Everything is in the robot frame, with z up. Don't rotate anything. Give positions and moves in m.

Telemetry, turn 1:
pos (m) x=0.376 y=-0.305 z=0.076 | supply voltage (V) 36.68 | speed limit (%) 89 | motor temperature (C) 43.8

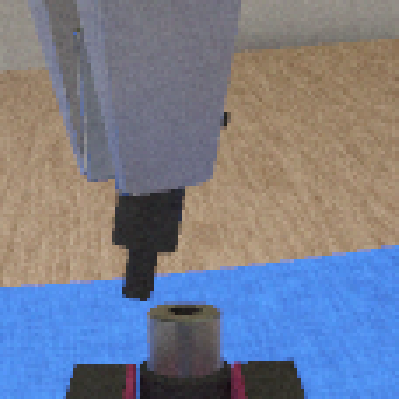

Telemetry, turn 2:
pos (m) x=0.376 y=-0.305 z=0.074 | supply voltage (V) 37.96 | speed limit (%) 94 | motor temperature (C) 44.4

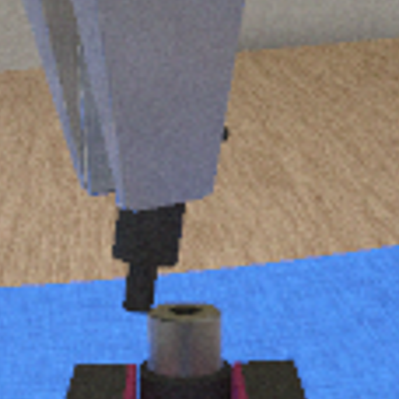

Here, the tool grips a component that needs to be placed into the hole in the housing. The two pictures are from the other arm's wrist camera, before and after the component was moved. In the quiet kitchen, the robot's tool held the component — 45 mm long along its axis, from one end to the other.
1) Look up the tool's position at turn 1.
x=0.376 y=-0.305 z=0.076
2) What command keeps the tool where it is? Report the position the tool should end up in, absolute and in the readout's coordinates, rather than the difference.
x=0.376 y=-0.305 z=0.074
